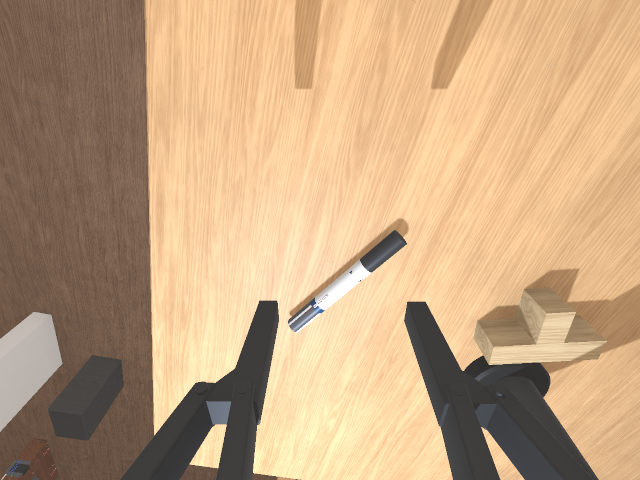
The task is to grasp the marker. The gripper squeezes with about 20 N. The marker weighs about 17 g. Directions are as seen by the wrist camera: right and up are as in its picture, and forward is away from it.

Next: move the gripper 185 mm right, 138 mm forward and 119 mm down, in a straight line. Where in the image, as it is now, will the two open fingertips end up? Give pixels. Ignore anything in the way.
[488, 400] and [556, 400]

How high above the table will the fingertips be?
51 mm

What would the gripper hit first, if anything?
Nothing

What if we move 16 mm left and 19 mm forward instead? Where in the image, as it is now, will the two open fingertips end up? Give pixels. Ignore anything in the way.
[254, 303] and [368, 304]

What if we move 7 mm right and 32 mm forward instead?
[297, 298] and [402, 299]
